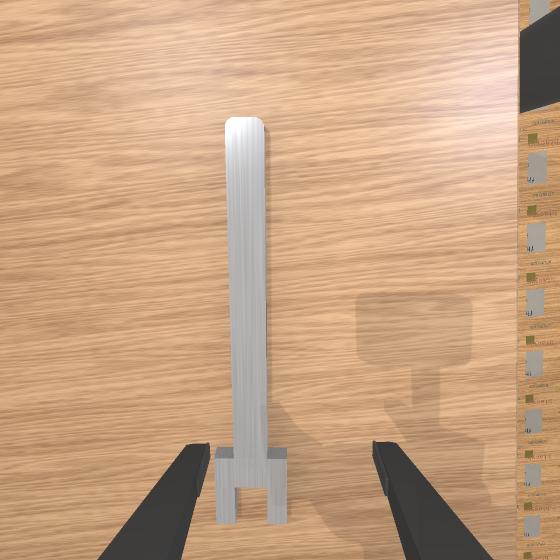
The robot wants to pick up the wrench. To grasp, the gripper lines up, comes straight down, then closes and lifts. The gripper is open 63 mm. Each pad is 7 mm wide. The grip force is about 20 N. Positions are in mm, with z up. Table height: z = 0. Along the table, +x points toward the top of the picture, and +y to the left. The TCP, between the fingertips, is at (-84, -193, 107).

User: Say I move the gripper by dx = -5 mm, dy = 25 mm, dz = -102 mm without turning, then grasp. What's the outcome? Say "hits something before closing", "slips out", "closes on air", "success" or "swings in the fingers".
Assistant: success

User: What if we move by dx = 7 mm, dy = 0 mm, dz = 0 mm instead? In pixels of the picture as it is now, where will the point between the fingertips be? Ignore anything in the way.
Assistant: (291, 431)

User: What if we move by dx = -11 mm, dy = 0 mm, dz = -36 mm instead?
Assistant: (290, 424)

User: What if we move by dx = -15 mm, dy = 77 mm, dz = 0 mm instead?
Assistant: (96, 479)

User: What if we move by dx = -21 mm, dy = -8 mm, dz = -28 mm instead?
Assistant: (306, 454)
